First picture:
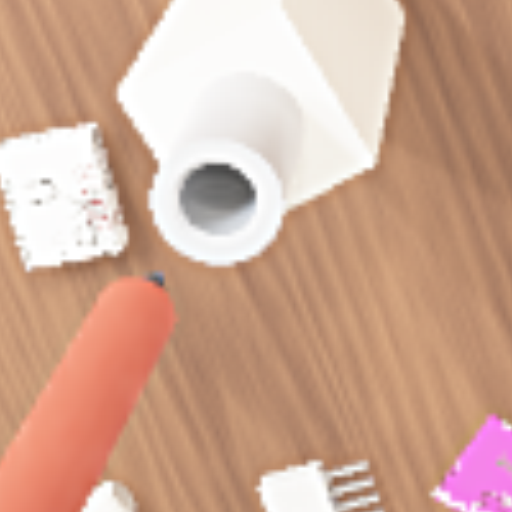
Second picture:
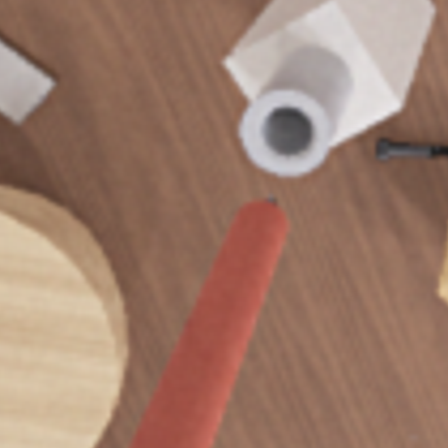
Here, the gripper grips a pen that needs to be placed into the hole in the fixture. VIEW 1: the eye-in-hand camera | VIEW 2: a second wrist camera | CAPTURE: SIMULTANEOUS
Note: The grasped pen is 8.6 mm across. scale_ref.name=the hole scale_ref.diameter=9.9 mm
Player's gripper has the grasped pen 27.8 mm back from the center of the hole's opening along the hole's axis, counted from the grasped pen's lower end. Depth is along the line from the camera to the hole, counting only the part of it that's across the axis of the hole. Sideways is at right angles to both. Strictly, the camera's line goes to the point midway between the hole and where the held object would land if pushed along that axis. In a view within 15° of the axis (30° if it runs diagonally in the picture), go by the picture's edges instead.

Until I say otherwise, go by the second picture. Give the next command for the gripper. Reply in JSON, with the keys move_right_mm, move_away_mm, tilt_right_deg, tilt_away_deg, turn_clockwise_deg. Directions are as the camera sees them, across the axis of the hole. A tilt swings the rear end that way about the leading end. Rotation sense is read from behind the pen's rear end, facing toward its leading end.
{"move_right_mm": -3.2, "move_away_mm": -0.1, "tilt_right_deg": -2, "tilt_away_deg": 2, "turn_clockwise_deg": 0}
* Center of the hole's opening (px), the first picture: (217, 202)
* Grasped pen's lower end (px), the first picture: (158, 274)
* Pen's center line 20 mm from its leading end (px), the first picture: (116, 350)
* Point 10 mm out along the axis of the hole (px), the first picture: (205, 231)
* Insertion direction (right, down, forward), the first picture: [0.01, -0.29, 0.96]
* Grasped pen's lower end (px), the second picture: (271, 199)
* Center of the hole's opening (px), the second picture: (286, 132)
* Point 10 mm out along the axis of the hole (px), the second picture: (275, 151)
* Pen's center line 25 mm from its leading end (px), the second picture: (245, 262)
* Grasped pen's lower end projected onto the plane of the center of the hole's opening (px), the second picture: (301, 141)
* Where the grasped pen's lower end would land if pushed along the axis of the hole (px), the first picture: (195, 189)
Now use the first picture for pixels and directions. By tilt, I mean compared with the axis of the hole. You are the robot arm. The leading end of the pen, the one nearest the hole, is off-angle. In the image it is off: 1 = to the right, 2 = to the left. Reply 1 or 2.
1
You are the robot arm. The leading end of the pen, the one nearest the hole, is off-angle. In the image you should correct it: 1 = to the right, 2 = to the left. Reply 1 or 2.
2
